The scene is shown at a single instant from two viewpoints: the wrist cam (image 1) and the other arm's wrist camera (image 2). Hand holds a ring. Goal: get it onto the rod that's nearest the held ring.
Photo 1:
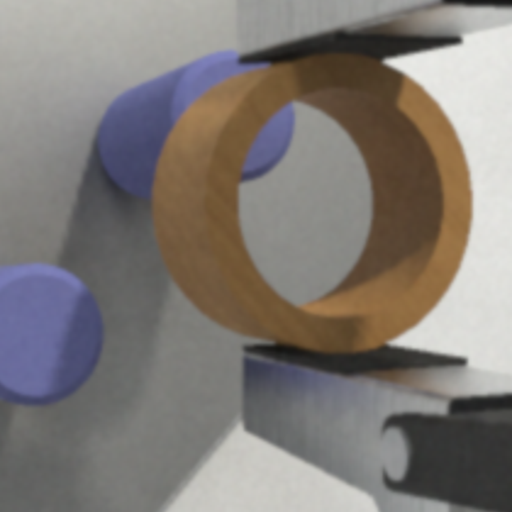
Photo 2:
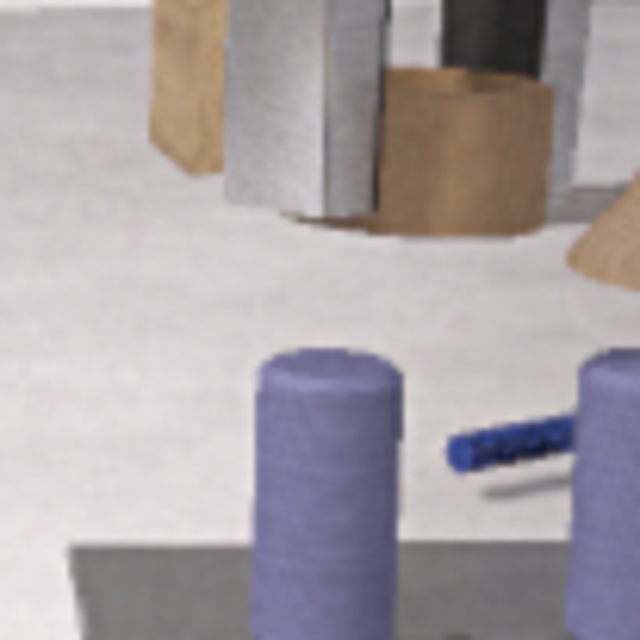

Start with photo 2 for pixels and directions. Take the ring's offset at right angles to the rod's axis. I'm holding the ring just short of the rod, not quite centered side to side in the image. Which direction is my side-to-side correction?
Leftward.
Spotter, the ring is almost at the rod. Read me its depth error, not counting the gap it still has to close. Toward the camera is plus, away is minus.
-9.0 mm
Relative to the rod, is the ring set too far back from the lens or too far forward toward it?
Too far back from the lens, 9.0 mm.
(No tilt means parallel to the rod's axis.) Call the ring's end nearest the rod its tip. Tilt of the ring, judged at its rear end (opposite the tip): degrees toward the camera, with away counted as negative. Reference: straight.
-2.8°
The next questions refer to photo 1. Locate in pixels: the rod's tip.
[238, 115]
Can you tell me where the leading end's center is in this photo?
[279, 203]
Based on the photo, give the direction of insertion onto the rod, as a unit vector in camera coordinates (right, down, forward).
[-0.36, 0.07, 0.93]
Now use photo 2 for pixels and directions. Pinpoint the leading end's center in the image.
[410, 217]
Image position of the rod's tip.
[331, 363]
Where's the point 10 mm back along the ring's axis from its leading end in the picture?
[415, 133]
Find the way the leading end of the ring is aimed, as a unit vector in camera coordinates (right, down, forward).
[-0.05, 0.98, 0.17]
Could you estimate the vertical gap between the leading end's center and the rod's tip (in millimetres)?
15.8
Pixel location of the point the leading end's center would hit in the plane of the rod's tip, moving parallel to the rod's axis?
[405, 347]
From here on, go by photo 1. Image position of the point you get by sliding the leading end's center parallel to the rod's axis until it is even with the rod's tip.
[228, 211]
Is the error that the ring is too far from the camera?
No
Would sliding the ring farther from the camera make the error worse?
No
